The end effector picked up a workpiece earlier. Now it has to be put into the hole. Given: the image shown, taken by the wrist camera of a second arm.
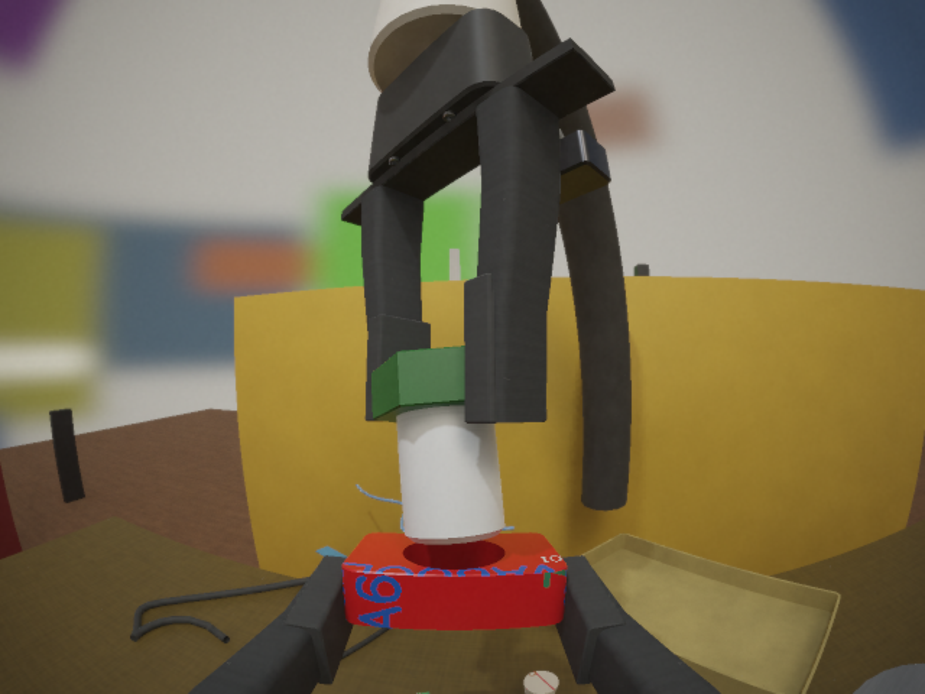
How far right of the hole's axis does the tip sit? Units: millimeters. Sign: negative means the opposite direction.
0.5
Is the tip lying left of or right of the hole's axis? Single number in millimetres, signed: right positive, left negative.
0.5
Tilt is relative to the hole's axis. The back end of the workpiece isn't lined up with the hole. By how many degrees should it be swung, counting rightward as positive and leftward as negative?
+5°
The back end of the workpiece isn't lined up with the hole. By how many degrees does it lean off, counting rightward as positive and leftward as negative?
-5°
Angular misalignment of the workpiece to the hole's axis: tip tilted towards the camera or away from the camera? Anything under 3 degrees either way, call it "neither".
towards
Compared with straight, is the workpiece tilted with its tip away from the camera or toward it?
It's tilted with its tip toward the camera.
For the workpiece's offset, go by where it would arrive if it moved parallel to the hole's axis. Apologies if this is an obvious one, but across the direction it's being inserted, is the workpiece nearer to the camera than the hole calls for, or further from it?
nearer
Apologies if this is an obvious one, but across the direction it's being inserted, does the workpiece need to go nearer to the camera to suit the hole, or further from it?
further
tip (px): [455, 536]
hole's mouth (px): [453, 552]
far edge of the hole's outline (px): [454, 538]
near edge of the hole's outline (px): [453, 569]
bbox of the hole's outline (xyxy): [402, 538, 505, 569]
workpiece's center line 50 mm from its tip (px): [441, 376]
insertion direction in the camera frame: [0.00, 0.98, -0.19]
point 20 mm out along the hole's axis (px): [453, 491]
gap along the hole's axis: 6.9 mm
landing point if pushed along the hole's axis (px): [455, 558]
